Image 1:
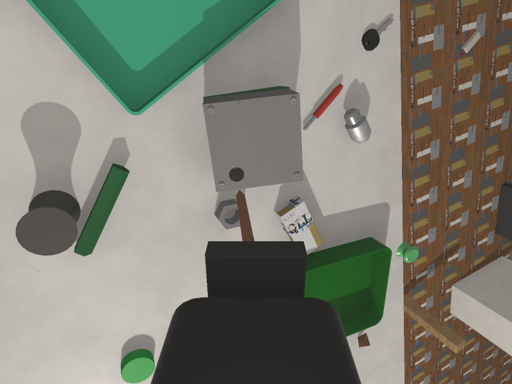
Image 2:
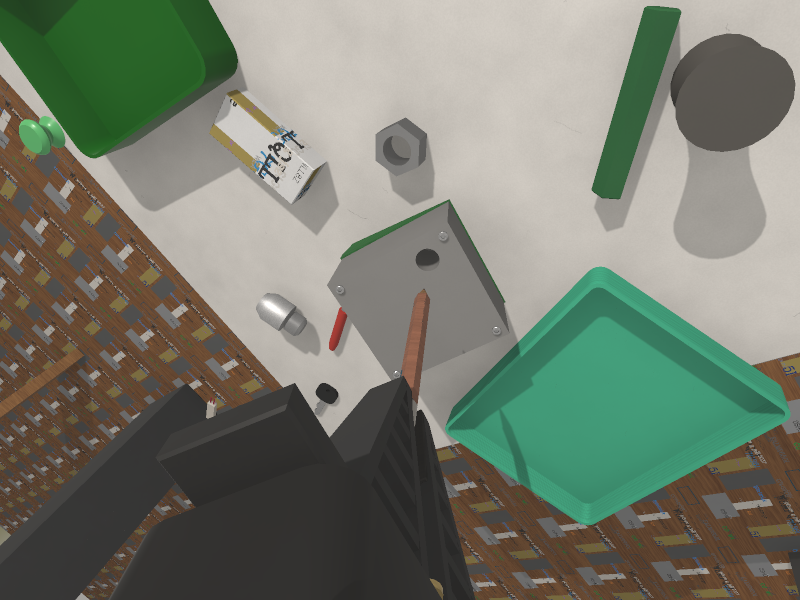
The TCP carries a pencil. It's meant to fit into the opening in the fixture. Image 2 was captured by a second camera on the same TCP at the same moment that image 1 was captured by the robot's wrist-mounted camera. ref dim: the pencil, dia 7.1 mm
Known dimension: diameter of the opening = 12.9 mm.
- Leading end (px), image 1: [239, 190]
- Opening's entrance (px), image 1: [236, 174]
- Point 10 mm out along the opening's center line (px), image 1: [237, 178]
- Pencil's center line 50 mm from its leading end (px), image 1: [245, 222]
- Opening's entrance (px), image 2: [427, 260]
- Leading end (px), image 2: [423, 289]
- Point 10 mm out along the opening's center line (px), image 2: [426, 266]
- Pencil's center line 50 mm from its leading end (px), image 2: [415, 341]
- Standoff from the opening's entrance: 37.6 mm
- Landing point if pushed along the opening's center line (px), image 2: [428, 260]
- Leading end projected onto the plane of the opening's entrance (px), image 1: [236, 173]
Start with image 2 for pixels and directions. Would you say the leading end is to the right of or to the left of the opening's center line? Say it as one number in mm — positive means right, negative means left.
+0.4
